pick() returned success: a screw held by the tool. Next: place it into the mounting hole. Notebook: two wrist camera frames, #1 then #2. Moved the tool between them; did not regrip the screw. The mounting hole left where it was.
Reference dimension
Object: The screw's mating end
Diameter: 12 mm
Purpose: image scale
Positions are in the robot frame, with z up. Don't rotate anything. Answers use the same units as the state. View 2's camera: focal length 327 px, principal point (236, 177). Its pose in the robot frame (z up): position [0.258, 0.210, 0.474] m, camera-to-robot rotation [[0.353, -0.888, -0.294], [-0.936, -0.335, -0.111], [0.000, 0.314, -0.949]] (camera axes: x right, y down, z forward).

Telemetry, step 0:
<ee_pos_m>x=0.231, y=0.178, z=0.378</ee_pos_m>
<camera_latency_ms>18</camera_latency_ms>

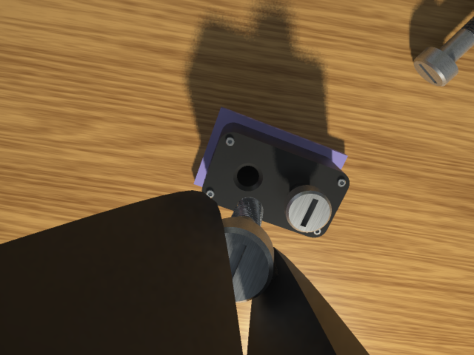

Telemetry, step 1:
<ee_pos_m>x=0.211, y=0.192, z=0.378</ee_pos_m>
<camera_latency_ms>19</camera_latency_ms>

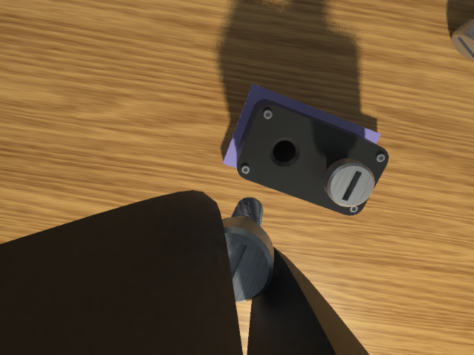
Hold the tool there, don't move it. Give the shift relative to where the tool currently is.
x=0.000, y=0.000, z=0.000

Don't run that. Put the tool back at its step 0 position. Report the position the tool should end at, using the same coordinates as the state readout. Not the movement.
x=0.231, y=0.178, z=0.378
